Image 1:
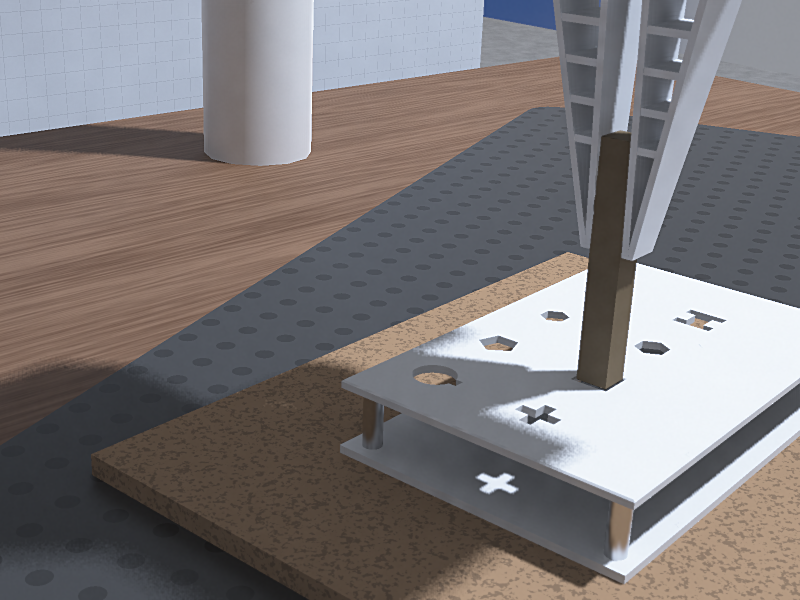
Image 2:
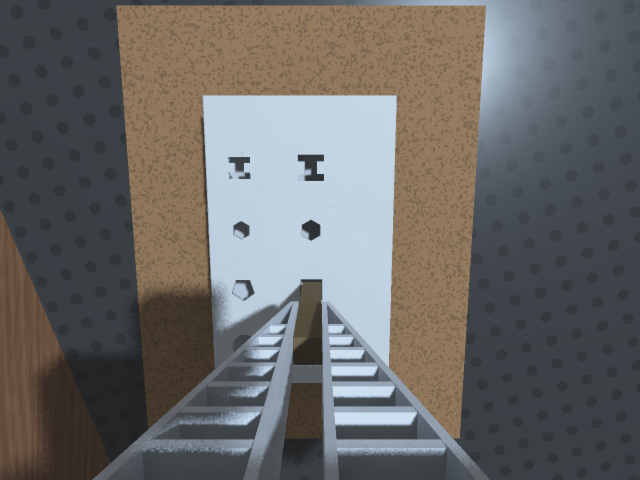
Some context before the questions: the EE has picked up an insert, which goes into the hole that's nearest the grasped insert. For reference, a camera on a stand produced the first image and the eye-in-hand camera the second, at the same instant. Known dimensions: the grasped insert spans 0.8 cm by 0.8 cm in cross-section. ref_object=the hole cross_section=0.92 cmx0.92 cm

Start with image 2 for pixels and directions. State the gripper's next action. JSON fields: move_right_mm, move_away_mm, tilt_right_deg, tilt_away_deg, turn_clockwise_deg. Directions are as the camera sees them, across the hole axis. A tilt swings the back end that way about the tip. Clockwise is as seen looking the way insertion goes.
{"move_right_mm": -0.4, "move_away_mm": -0.3, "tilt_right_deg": 0, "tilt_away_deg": 0, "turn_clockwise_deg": 0}

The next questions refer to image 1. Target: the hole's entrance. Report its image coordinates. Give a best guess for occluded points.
(598, 378)

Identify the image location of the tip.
(599, 379)

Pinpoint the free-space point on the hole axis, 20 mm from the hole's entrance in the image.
(607, 301)

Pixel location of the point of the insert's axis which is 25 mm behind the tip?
(610, 281)

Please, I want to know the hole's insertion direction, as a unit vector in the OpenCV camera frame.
[-0.04, 0.93, 0.37]

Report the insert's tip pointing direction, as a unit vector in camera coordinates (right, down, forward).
[-0.04, 0.93, 0.37]

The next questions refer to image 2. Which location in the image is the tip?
(312, 290)

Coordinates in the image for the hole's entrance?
(311, 289)

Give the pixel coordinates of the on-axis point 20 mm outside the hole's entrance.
(310, 304)

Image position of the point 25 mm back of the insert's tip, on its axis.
(310, 309)

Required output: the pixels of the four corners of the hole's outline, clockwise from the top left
(300, 279), (321, 279), (321, 300), (300, 300)

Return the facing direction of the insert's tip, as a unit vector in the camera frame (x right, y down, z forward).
[0.00, -0.15, 0.99]

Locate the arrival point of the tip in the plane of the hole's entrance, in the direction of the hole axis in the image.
(312, 290)

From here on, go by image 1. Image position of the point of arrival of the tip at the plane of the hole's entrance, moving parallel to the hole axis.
(599, 379)

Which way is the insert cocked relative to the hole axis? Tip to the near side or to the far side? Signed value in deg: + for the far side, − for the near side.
0.0

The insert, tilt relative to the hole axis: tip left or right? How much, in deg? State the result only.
0.0°

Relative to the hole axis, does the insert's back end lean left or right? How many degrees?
0.0°
